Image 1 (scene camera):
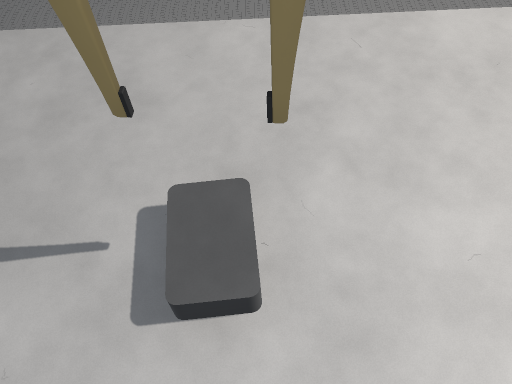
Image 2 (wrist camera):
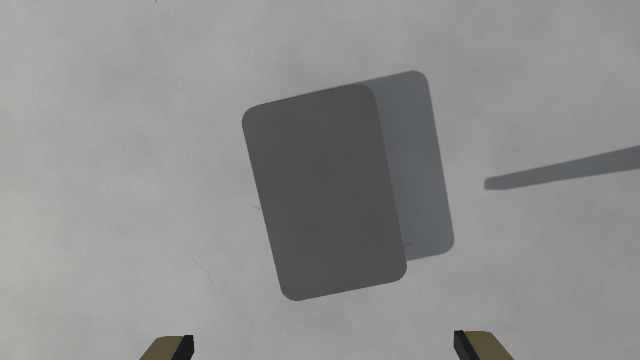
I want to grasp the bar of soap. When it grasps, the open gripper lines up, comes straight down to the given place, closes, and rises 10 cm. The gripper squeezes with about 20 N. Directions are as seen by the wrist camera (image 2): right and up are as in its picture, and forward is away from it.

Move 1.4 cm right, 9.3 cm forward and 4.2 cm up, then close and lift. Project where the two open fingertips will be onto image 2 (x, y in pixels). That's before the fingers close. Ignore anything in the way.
[278, 177] and [428, 175]

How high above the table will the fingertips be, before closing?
0.6 cm

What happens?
A finger hits the bar of soap on the way in.

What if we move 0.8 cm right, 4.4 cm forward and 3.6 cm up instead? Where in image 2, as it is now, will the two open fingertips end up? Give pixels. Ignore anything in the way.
[250, 195] and [442, 191]

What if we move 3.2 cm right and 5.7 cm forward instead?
[321, 292] and [499, 289]

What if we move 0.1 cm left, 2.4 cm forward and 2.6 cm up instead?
[209, 229] and [427, 225]
